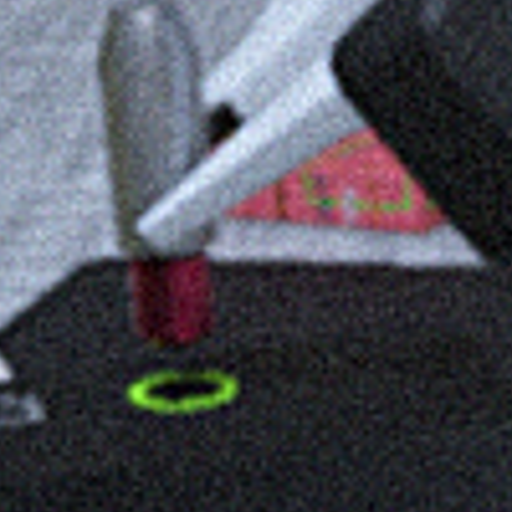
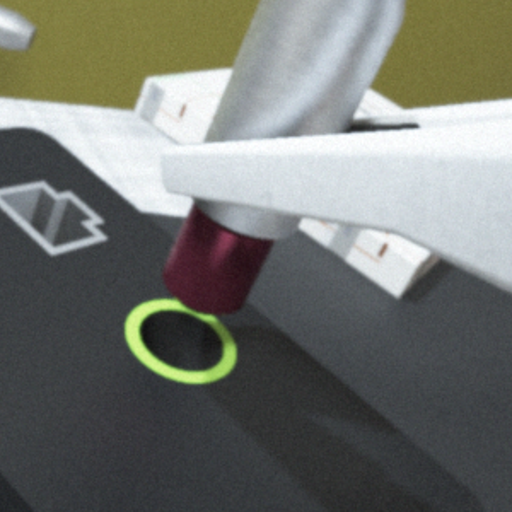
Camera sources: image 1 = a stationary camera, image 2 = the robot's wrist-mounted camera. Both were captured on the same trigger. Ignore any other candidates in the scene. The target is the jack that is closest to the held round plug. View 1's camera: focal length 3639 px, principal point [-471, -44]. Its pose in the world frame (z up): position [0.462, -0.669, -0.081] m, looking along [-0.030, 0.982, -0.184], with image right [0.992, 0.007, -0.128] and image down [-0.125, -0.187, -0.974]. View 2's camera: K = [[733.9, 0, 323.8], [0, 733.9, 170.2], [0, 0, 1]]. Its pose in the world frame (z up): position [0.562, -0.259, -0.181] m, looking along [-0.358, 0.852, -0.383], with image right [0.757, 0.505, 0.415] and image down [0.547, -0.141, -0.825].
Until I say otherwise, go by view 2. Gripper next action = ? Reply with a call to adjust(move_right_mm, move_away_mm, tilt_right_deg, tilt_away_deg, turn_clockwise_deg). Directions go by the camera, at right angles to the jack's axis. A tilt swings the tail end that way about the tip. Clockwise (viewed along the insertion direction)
adjust(0.3, 0.1, 0, 0, 0)
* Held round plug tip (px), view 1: [177, 340]
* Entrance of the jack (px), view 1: [183, 390]
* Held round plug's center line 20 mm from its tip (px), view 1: [162, 198]
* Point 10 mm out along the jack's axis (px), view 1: [176, 320]
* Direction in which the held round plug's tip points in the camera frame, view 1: [0.13, 0.97, 0.18]
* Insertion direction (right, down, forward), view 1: [0.13, 0.97, 0.18]
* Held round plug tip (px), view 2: [200, 295]
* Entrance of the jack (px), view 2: [182, 339]
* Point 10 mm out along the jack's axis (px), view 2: [210, 277]
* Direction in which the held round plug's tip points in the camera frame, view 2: [-0.42, 0.83, 0.38]
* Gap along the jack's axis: 7.2 mm
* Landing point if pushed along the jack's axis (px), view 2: [180, 339]
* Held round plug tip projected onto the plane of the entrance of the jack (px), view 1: [182, 390]
